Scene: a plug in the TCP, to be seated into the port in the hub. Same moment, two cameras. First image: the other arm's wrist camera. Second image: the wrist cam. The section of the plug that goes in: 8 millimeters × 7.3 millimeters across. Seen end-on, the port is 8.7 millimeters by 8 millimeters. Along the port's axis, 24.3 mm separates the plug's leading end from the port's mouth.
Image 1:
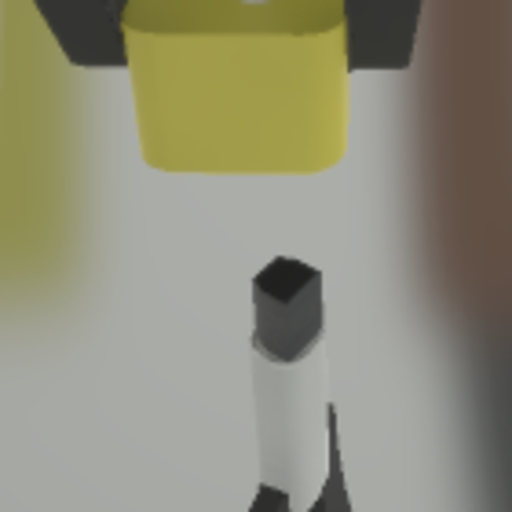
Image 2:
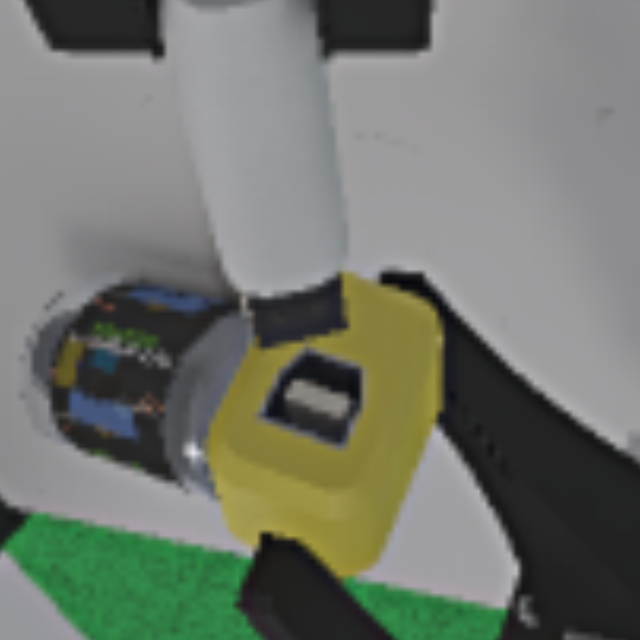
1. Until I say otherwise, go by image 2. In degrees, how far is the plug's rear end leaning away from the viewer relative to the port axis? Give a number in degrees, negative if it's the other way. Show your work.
Tip at (296, 304)
30 mm back along its center line: (262, 129)
If it were straight, that would be at (274, 134)
The difference has a component of 6.5 px away from the viewer
At about 11.31 px/mm, that's 6.5 / 11.31 = 0.6 mm
Its rear end leans asin(0.6 / 30) = 1° that way, so its tip points toward the viewer
Answer: 1

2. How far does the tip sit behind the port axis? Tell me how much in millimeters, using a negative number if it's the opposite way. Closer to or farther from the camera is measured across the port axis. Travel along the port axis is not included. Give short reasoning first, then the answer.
Image 2: tip at (296, 304), port at (317, 395)
Image 1: tip at (284, 276), port at (264, 138)
Let g be the gap along the axis, d the offset away from image 2's camera, and s the offset to the right in image 2
s ≈ -0.9 mm
In image 2 it looks 8.1 mm out along the axis: 0.38 g + 0.92 d + 0.01 s = 8.1
In image 1 it looks 19.6 mm out along the axis: 0.81 g - 0.37 d + 0.46 s = 19.6
Solving: g = 24.2 mm, d = -1.2 mm
Answer: -1.2

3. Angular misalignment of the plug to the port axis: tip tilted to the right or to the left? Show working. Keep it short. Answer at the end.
Tip at (296, 304)
30 mm back along its center line: (262, 129)
If it were straight, that would be at (274, 134)
The difference has a component of 11.6 px to the left
At about 13.36 px/mm, that's 11.6 / 13.36 = 0.9 mm
Its rear end leans asin(0.9 / 30) = 2° that way, so its tip points to the right
Answer: Right

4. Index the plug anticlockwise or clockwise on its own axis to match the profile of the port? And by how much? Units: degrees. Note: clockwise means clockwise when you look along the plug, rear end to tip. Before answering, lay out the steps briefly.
Across its tip, its midline runs from (252, 315) to (340, 294)
Matched to the port, that would run from (256, 291) to (337, 318)
So it's rolled about 35° anticlockwise
Answer: Clockwise, 35 deg
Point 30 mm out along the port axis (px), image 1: (274, 306)
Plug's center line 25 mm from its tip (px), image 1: (290, 392)
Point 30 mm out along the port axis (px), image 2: (301, 262)
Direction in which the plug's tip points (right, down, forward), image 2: [-0.03, 0.61, 0.79]
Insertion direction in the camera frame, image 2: [-0.07, 0.60, 0.79]
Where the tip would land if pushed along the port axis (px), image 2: (310, 408)
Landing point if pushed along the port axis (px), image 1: (276, 138)
